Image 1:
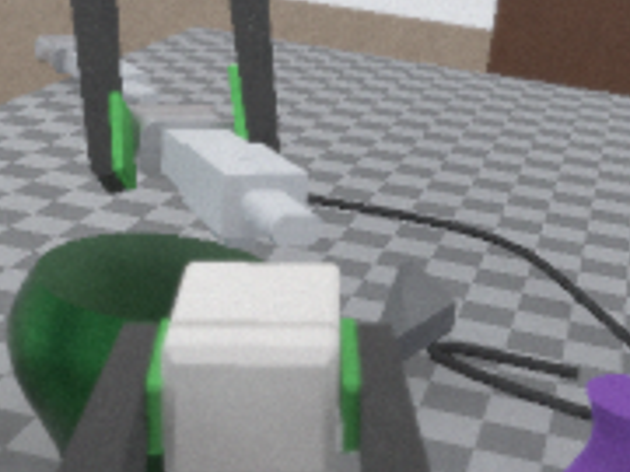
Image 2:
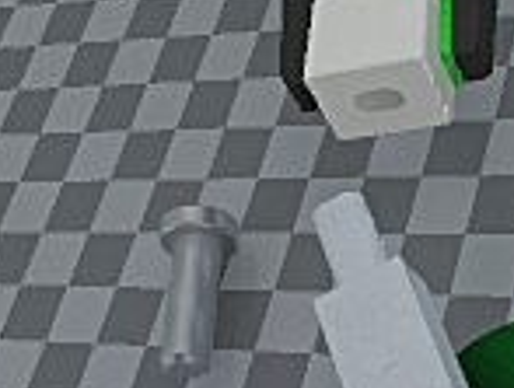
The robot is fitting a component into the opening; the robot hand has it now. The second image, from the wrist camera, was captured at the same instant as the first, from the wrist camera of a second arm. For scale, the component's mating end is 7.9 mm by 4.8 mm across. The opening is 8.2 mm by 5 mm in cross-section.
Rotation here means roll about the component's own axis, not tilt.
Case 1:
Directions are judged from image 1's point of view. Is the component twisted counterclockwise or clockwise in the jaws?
clockwise
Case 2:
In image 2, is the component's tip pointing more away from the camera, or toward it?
away
